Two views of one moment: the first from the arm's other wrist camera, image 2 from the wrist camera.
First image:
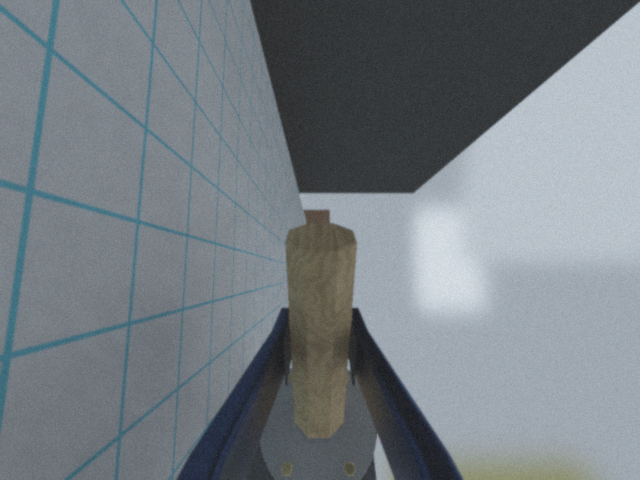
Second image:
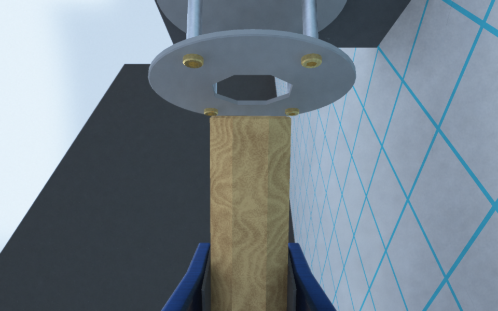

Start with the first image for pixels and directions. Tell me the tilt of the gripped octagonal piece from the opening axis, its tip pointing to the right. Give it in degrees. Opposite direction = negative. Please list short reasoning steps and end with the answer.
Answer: Tip at [319, 412]
50 mm back along its center line: [319, 358]
If it were straight, that would be at [318, 387]
The difference has a component of 0.8 px to the right
At about 1.81 px/mm, that's 0.8 / 1.81 = 0.4 mm
Its rear end leans asin(0.4 / 50) = 0° that way
=> 0
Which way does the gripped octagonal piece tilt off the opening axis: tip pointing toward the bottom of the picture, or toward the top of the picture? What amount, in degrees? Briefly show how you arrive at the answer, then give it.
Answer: Tip at [319, 412]
50 mm back along its center line: [319, 358]
If it were straight, that would be at [318, 387]
The difference has a component of 30.0 px toward the top of the picture
At about 1.91 px/mm, that's 30.0 / 1.91 = 15.7 mm
Its rear end leans asin(15.7 / 50) = 18° that way, so its tip points toward the bottom of the picture
=> Down, 18 deg
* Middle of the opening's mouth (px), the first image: [318, 415]
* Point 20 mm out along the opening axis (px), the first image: [317, 406]
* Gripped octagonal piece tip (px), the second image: [250, 115]
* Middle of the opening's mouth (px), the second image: [252, 91]
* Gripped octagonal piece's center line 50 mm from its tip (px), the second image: [249, 237]
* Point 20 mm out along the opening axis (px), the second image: [252, 139]
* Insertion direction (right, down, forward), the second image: [0.00, -0.98, 0.20]
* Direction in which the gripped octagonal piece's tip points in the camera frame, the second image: [0.01, -0.99, -0.12]
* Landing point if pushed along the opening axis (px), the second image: [250, 90]
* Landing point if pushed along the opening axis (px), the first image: [319, 416]
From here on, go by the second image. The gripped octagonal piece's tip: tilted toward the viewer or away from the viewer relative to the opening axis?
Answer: Toward
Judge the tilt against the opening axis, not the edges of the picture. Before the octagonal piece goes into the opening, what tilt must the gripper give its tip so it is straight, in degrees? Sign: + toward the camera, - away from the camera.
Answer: -18°
